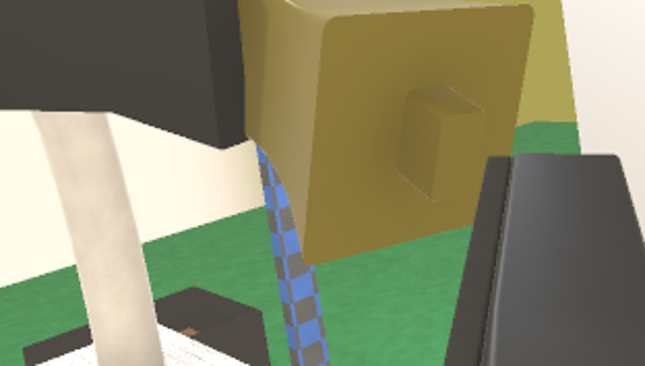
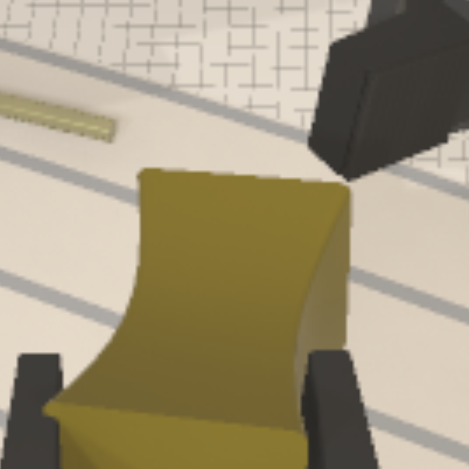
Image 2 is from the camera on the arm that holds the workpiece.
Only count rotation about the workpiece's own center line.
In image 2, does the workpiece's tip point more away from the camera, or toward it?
Away
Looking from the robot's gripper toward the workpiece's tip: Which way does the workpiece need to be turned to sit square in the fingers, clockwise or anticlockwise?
Clockwise
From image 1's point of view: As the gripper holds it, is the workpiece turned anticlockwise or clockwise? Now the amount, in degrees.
Clockwise, 5 degrees
